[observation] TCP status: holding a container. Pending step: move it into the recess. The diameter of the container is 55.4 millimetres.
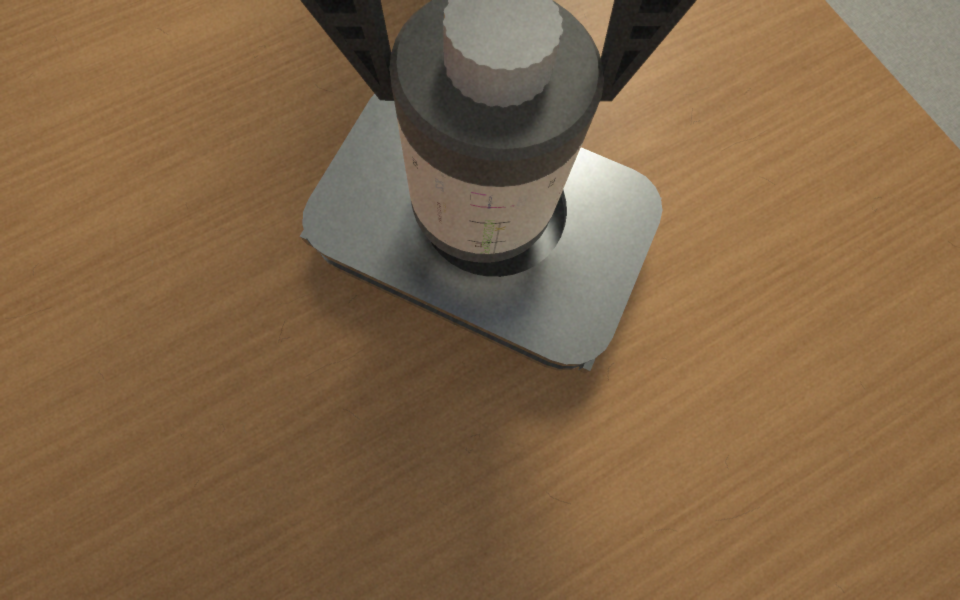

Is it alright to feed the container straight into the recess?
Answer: Not yet. Swing the container's tail end 2° left and 3° closer to the camera, pivoting on its bottom. Shift the container 5 mm right and 2 mm closer to the camera. Then push it straight in.
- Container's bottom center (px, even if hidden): [482, 198]
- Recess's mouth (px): [494, 207]
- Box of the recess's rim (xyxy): [421, 142, 566, 276]
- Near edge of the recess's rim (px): [489, 276]
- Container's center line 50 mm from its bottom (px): [492, 113]
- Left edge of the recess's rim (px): [421, 202]
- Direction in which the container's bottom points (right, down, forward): [-0.05, 0.28, 0.96]
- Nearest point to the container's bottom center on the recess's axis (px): [494, 203]
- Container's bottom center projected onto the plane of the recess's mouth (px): [482, 202]
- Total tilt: 3°
